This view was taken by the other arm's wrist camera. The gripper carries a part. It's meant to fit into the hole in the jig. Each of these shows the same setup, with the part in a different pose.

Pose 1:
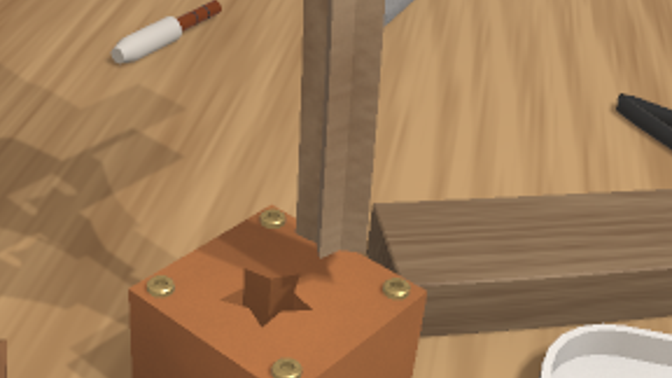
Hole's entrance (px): (267, 295)

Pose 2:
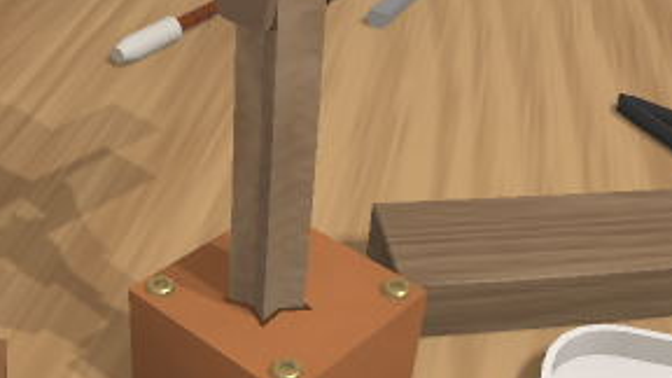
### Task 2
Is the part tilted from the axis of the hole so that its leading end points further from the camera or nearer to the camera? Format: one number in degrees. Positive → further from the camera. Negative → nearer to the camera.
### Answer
0
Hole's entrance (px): (267, 295)

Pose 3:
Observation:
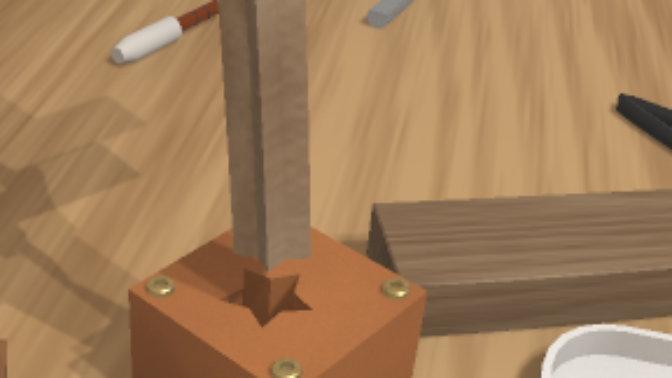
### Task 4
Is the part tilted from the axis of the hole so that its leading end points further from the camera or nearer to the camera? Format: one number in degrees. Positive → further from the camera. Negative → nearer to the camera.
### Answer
-3
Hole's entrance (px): (267, 295)

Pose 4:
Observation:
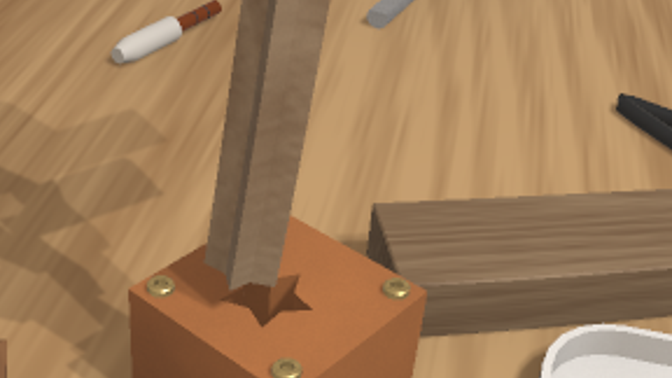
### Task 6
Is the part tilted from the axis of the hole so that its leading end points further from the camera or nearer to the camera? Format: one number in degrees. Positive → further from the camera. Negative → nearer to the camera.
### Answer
0
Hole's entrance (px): (267, 295)

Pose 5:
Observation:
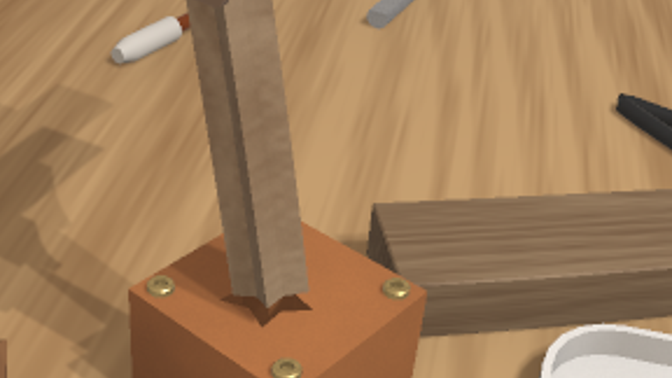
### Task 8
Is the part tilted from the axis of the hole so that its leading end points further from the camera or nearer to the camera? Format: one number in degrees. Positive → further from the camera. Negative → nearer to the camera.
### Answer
-9
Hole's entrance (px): (267, 295)

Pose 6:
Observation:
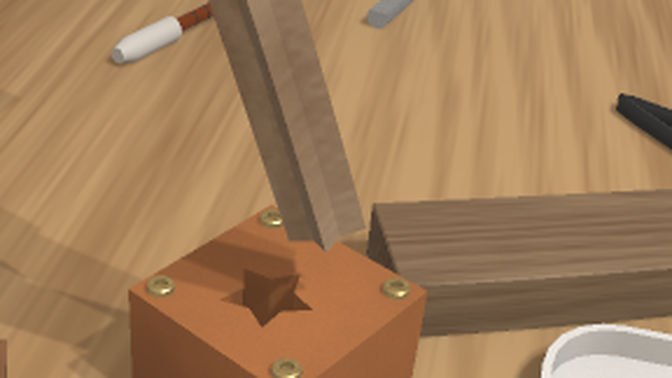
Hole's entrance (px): (267, 295)

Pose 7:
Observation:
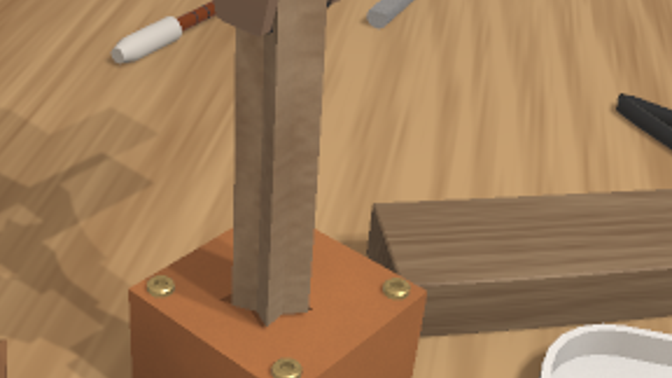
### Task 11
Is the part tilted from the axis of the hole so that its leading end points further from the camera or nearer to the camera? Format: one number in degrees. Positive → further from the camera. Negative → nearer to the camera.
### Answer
0
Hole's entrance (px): (267, 295)

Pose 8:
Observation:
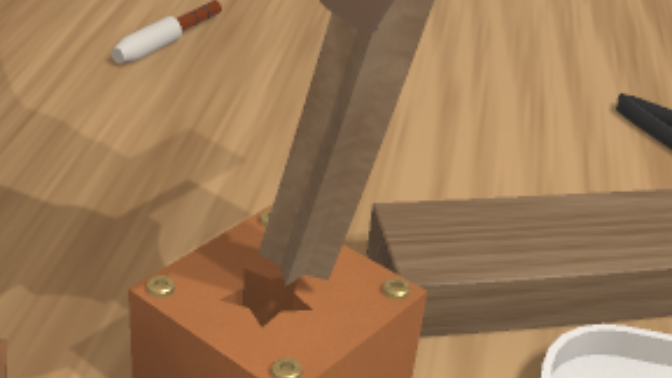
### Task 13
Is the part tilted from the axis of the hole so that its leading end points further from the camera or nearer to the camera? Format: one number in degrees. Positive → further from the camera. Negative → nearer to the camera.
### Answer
9
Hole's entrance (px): (267, 295)
